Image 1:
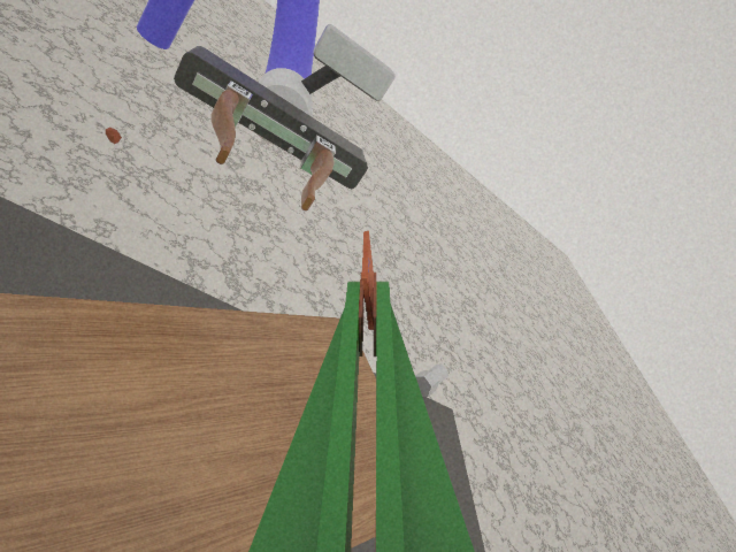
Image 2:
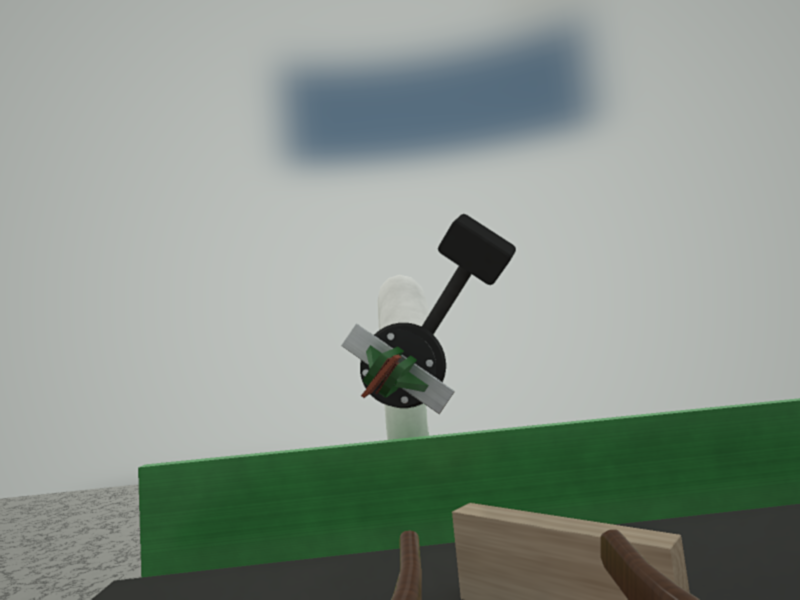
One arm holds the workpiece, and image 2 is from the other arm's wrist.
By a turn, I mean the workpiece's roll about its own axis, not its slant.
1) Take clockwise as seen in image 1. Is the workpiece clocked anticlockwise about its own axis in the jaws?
Yes
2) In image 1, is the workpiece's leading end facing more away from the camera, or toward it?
Away
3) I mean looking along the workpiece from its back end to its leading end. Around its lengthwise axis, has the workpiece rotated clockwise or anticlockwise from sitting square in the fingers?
Anticlockwise
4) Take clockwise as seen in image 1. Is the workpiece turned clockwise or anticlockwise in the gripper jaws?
Anticlockwise
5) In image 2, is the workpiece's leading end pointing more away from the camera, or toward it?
Toward
